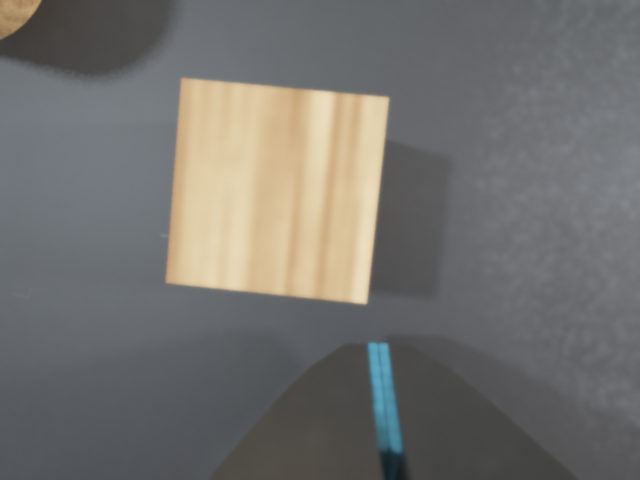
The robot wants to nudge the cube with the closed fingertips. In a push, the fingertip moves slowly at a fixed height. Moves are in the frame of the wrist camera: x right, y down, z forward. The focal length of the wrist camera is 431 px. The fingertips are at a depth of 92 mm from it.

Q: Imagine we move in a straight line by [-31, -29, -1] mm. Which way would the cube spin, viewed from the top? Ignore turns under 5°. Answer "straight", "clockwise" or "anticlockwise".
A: clockwise

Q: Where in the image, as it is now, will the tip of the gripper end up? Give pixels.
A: [226, 222]

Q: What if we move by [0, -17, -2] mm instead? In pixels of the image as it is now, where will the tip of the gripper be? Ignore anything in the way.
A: [377, 281]

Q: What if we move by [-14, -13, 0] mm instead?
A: [310, 299]

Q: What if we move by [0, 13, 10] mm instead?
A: [370, 403]
